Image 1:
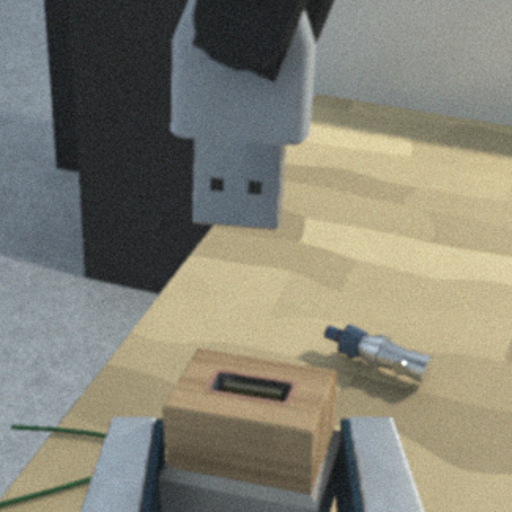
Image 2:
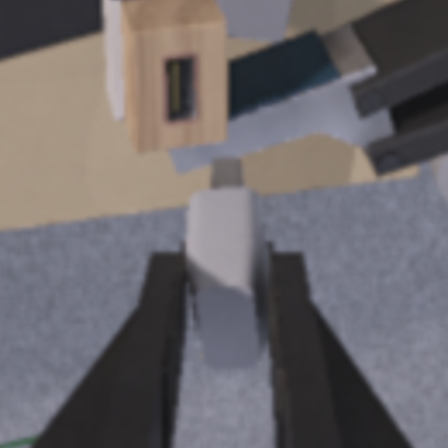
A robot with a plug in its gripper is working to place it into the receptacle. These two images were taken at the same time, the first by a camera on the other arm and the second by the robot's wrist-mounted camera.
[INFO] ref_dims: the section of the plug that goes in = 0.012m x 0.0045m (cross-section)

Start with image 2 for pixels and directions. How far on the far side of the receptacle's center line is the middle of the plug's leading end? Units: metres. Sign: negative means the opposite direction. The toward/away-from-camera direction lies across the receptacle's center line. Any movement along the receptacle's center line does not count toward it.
0.001

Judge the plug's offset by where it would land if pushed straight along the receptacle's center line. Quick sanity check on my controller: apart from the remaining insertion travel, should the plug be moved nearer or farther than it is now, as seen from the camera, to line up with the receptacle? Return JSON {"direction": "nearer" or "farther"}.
{"direction": "nearer"}

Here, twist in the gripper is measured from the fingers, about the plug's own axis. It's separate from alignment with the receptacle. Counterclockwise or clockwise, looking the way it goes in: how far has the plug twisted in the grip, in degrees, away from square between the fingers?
counterclockwise, 6 degrees

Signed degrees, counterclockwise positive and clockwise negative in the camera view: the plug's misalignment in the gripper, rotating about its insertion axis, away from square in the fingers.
6°

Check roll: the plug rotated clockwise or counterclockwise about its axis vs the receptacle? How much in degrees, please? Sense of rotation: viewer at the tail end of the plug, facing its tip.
6° counterclockwise

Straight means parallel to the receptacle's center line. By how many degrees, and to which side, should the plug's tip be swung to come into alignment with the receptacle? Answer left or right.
14 degrees, left

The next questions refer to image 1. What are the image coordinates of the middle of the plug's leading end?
[237, 223]

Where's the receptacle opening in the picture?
[251, 386]

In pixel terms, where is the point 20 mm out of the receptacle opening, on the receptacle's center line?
[248, 279]

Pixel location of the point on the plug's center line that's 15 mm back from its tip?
[242, 114]

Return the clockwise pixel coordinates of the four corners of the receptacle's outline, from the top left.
[218, 371], [293, 383], [285, 402], [208, 390]

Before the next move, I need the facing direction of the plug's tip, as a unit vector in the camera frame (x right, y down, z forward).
[-0.05, 0.93, 0.36]

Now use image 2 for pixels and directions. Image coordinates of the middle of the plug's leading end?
[230, 189]

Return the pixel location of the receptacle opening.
[181, 89]

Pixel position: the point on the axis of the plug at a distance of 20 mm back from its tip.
[228, 275]

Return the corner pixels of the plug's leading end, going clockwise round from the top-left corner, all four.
[211, 157], [240, 154], [248, 220], [219, 223]

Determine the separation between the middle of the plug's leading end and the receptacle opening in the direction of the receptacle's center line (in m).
0.030

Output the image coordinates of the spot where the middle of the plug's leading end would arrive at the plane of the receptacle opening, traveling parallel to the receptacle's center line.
[189, 93]

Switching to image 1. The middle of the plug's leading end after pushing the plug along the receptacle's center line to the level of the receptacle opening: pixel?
[242, 391]
